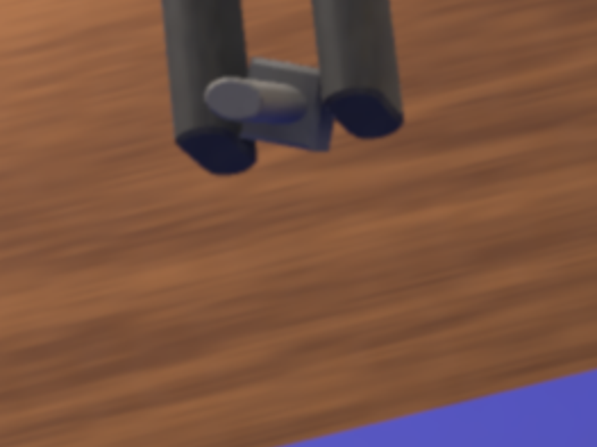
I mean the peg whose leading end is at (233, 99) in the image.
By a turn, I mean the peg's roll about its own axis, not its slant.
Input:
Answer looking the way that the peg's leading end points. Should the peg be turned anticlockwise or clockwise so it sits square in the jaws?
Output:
clockwise
